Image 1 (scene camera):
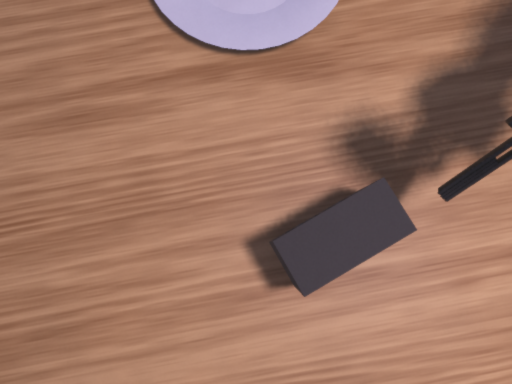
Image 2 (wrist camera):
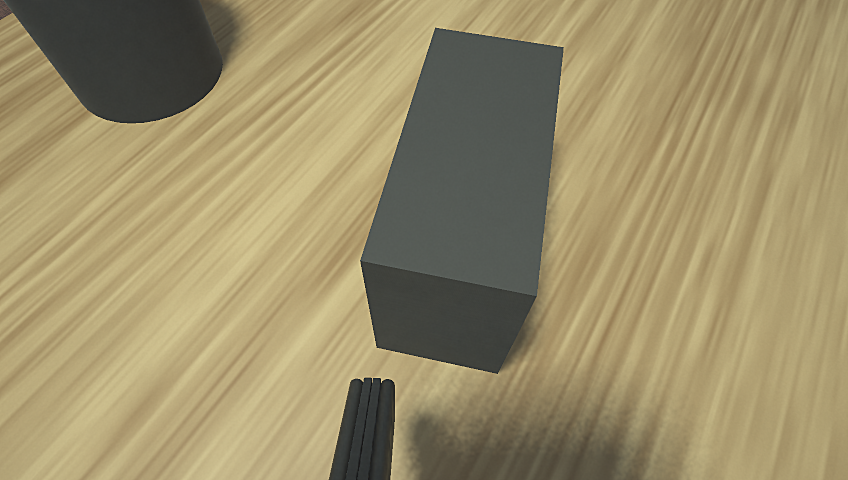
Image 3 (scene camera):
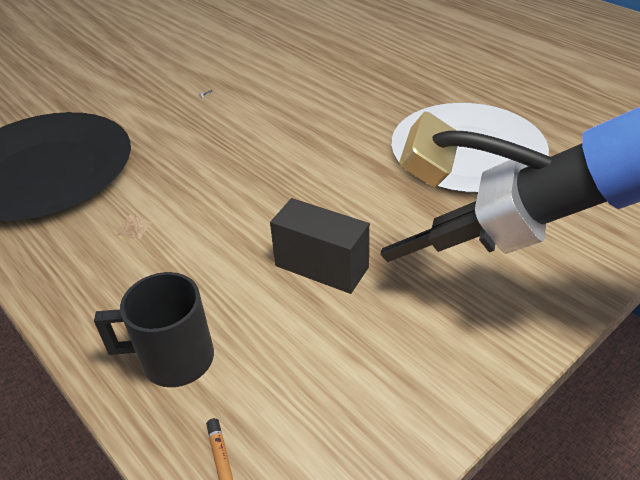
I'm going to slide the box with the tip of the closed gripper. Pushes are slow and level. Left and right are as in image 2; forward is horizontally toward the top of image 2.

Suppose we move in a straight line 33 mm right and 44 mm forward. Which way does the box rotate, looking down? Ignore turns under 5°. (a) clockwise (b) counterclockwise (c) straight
b

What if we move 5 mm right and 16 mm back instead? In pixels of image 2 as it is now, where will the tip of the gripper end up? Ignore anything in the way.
(394, 475)

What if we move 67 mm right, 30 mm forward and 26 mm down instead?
(600, 323)
